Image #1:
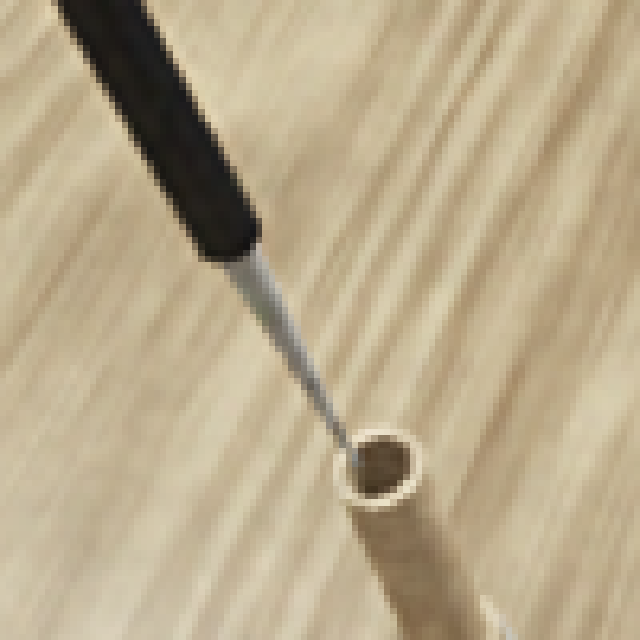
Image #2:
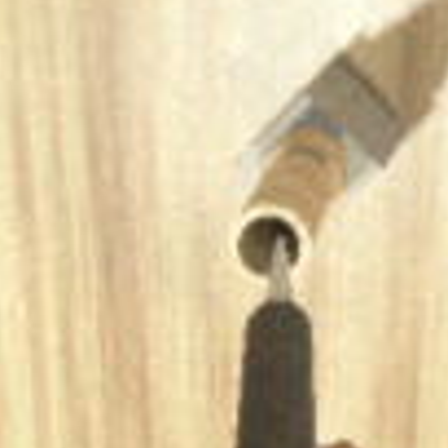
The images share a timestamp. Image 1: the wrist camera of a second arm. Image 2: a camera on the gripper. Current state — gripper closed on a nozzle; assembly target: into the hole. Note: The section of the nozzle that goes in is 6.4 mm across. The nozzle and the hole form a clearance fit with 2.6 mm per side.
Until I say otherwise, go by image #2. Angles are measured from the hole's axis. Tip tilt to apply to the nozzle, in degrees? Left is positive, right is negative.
-5°
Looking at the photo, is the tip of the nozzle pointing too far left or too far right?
It's pointing too far left.
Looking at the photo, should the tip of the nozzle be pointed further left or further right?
It should be pointed further right.
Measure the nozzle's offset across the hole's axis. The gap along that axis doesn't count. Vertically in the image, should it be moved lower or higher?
Lower
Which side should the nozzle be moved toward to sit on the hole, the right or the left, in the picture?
left
